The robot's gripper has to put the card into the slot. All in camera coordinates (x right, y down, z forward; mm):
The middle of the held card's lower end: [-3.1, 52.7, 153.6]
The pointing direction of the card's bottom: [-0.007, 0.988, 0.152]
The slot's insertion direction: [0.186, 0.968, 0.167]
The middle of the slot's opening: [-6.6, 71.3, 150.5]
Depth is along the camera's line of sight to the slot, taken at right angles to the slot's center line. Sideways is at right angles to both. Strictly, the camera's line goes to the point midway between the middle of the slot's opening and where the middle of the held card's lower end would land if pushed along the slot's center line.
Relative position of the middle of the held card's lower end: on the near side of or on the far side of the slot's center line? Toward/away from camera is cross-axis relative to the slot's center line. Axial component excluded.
far side
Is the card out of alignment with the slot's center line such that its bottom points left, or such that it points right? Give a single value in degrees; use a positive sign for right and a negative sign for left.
-11
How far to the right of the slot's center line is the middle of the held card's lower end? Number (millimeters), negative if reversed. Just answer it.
8
